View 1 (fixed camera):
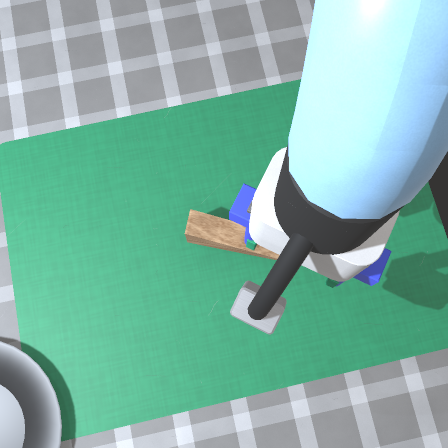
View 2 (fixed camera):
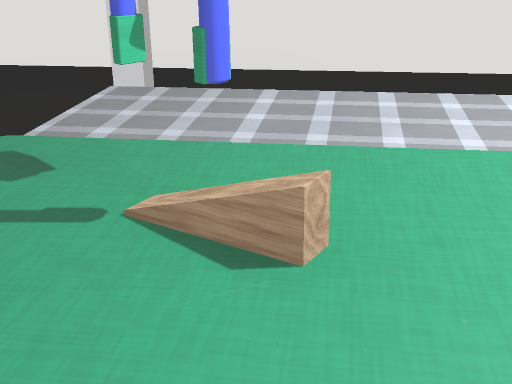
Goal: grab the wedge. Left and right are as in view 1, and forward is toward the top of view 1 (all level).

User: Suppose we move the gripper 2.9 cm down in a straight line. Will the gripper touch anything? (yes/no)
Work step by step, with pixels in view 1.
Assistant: Path of the gripper's tip: (293, 258) to (289, 264)
Height above the table: 7.5 cm to 4.6 cm
Nothing is in the way.
Answer: no
